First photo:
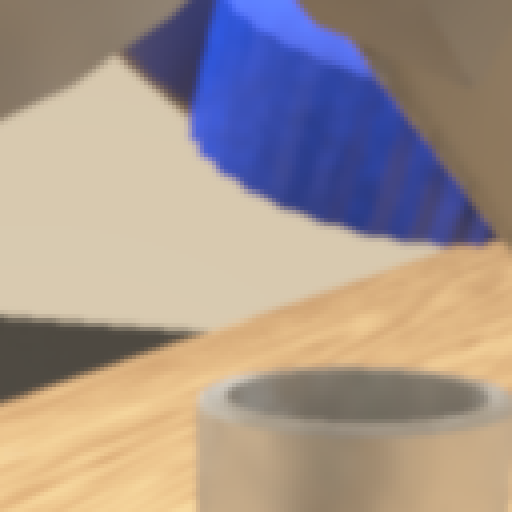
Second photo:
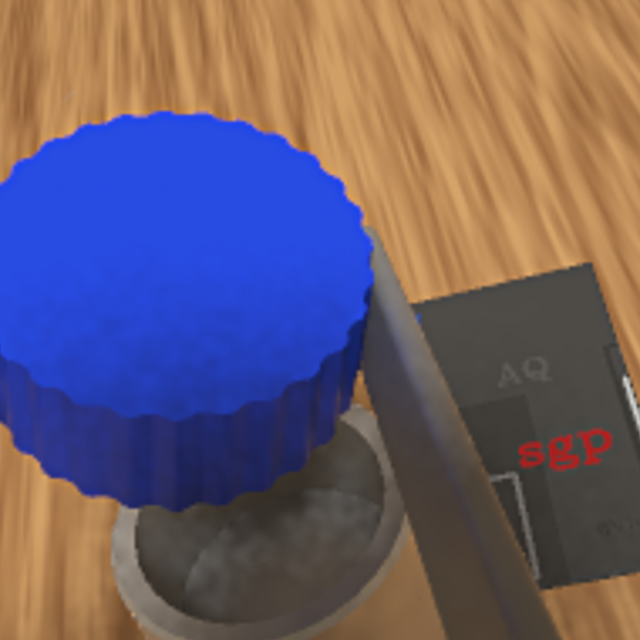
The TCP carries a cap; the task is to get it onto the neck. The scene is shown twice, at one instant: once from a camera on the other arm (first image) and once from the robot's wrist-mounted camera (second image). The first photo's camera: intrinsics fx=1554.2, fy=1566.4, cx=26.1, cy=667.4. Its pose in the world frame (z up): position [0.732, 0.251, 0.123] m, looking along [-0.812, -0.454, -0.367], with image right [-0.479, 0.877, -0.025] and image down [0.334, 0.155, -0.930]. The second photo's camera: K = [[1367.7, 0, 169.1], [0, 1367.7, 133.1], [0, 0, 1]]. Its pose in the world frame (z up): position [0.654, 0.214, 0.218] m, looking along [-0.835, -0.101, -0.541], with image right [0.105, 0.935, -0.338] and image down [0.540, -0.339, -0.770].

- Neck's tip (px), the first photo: (355, 394)
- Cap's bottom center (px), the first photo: (364, 163)
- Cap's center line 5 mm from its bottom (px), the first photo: (376, 125)
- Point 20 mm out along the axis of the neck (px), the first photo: (363, 237)
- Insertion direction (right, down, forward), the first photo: [0.03, 0.93, 0.37]
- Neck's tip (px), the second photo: (256, 507)
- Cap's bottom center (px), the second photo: (169, 343)
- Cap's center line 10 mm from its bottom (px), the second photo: (169, 290)
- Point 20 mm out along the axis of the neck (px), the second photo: (207, 406)
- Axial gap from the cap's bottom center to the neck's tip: 28.7 mm
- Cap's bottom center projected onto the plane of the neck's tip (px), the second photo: (242, 491)
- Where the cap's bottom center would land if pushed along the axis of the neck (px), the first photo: (352, 388)
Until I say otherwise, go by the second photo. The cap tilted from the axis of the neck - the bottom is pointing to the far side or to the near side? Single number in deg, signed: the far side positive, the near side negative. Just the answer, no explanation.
15
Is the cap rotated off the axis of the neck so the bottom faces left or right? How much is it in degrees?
16° left
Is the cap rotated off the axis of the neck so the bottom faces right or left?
Left
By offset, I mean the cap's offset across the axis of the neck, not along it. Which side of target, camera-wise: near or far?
Far.
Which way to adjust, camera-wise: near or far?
Near.
